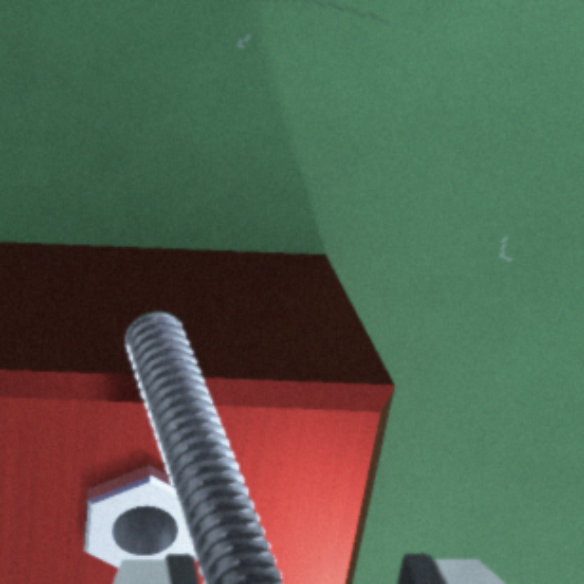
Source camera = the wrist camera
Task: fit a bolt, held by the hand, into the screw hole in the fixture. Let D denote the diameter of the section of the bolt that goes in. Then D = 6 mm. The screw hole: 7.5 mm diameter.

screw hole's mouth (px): (145, 531)
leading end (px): (152, 332)
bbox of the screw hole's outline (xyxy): [111, 505, 178, 555]
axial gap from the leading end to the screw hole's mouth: 1.5 mm
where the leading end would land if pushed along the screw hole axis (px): (150, 323)
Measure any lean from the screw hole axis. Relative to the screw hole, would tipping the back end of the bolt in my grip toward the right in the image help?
No
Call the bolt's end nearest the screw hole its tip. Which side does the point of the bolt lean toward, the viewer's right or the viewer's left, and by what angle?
The viewer's left, 7°
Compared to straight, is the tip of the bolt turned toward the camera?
Yes
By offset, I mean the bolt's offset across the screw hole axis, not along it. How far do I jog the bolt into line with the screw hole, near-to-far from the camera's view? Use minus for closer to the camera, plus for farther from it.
+27.8 mm
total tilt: 10°
